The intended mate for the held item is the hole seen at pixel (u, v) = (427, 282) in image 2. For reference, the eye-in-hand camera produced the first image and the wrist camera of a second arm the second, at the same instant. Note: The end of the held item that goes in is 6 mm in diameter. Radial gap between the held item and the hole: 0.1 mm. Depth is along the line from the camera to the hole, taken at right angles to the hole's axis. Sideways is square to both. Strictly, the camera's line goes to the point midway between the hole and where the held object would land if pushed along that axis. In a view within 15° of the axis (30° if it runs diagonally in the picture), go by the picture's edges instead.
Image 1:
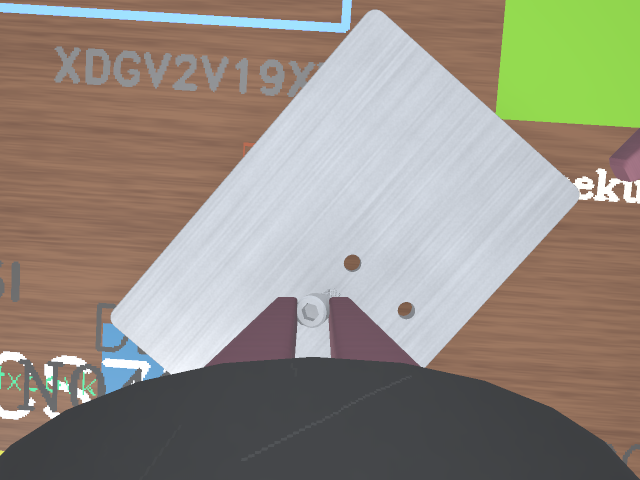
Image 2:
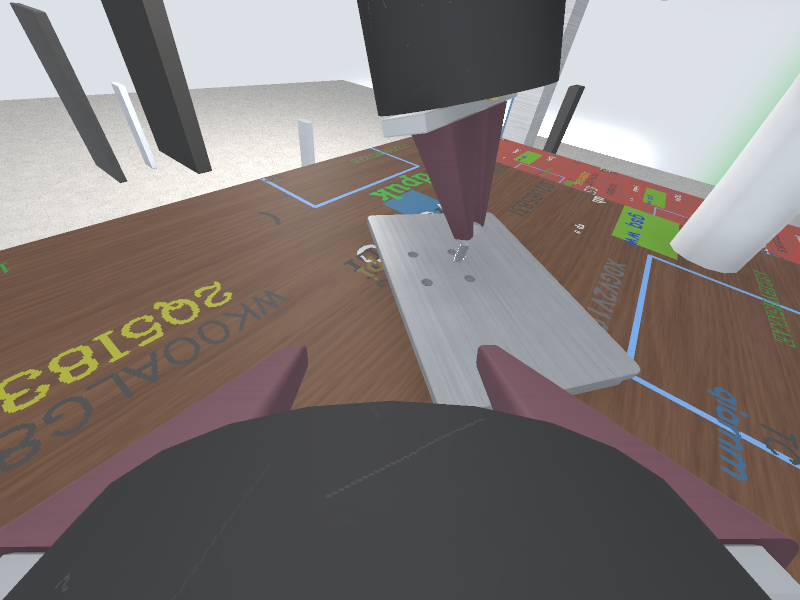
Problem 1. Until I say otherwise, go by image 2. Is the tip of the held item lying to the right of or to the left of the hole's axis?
Right
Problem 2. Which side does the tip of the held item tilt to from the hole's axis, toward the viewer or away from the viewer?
Toward
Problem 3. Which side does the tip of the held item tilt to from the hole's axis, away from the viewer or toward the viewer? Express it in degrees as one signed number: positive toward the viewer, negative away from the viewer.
15.8
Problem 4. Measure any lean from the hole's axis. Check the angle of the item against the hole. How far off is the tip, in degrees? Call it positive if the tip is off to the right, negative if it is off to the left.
-6.4°
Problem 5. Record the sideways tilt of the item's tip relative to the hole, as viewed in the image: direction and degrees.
Left, 6.4°
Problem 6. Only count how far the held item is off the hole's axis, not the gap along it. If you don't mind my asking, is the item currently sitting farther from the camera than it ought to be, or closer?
farther
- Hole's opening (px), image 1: (406,310)
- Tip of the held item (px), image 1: (332,296)
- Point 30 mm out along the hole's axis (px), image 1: (434,339)
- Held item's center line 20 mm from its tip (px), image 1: (314,308)
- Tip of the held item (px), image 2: (457,261)
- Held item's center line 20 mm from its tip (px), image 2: (471,230)
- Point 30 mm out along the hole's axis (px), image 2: (438,234)
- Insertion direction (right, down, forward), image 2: [-0.12, 0.74, 0.67]
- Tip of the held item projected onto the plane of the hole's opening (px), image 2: (456,264)
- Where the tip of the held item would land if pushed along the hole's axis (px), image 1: (332,295)
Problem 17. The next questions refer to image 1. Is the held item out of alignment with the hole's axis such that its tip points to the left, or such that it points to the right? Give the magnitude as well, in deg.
Right, 14.0°
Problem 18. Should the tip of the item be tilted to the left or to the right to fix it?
The tip should be tilted to the left.
